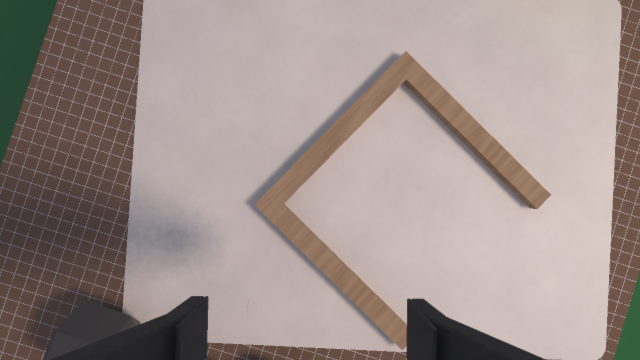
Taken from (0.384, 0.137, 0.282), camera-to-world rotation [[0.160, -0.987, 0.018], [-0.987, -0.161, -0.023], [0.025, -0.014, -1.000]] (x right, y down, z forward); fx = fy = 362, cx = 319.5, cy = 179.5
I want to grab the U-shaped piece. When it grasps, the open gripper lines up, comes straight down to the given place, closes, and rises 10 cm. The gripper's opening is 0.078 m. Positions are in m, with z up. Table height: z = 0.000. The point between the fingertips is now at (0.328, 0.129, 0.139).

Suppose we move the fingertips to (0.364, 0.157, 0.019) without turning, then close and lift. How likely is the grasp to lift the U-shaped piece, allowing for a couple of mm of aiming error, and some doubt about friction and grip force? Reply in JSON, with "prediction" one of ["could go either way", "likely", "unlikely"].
{"prediction": "unlikely"}
